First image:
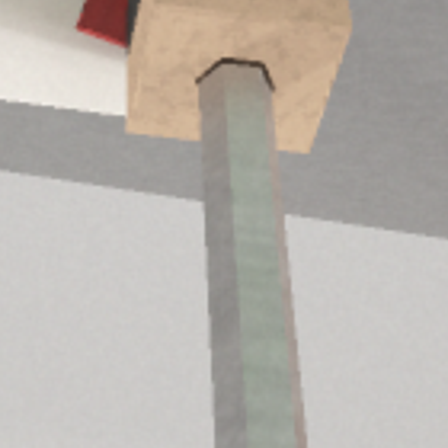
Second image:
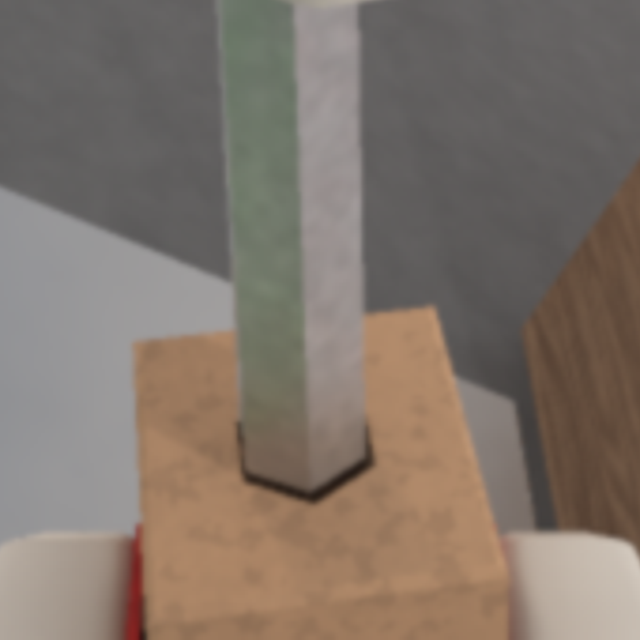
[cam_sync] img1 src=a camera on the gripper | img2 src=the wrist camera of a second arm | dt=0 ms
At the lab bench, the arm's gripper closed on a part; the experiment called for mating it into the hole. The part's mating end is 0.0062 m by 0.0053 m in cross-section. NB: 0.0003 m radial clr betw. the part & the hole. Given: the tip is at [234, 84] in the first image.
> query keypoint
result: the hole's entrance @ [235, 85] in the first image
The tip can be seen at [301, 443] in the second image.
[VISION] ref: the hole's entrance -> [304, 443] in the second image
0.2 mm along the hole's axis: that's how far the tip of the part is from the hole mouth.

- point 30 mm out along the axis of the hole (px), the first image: [259, 412]
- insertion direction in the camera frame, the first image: [0.02, -0.61, 0.80]
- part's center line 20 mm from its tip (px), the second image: [288, 74]
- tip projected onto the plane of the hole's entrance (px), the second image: [301, 446]
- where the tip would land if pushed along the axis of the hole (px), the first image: [234, 83]
